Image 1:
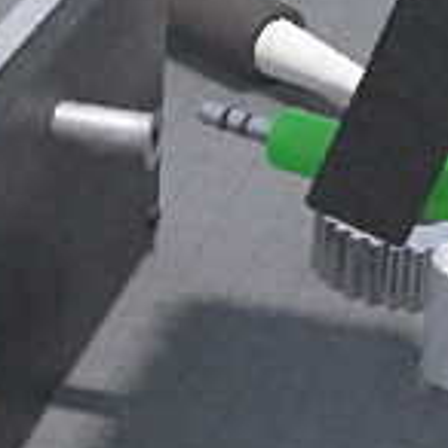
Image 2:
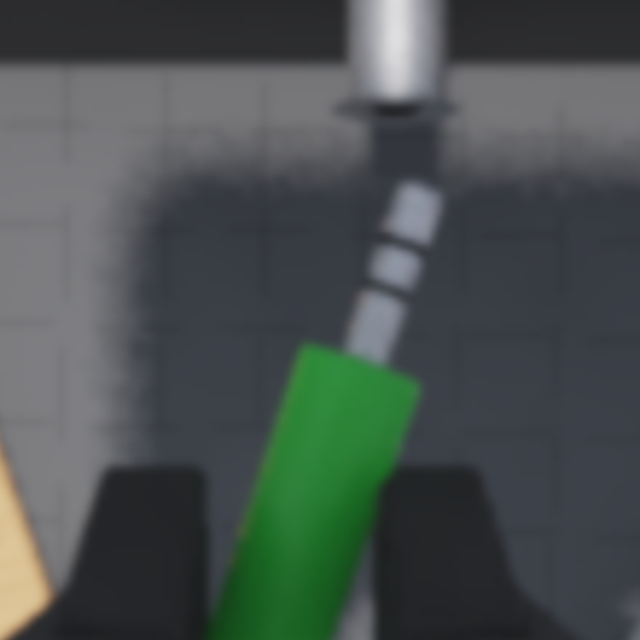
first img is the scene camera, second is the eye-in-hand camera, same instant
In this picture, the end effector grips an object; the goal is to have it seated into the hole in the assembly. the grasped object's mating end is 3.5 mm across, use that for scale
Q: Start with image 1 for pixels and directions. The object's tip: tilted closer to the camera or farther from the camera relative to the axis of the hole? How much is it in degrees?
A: farther, 16.8°
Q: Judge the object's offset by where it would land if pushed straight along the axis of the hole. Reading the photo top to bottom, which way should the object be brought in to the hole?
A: Toward the bottom
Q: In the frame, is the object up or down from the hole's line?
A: It's up from the line in the frame.
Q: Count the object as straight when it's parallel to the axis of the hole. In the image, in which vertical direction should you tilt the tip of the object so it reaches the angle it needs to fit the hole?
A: Down
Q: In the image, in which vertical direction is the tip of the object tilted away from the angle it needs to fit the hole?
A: Up
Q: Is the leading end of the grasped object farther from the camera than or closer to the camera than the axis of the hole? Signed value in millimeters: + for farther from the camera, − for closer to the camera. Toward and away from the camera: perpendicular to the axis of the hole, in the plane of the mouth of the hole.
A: -0.5
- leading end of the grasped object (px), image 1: (202,111)
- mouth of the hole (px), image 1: (154,139)
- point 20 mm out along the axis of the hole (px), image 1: (285,158)
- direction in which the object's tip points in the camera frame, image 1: [-0.81, -0.27, 0.53]
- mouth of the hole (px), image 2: (396,109)
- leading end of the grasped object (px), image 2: (422,186)
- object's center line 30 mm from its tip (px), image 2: (292,570)
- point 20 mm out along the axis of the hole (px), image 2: (395,371)
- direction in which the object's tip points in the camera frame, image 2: [0.32, -0.95, -0.03]
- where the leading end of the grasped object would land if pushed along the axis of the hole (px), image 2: (422,94)
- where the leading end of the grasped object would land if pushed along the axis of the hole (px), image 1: (158,105)
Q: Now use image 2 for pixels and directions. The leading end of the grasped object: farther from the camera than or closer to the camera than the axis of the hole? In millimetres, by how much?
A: closer, 4.7 mm
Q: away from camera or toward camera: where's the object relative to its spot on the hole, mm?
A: toward camera, 4.7 mm
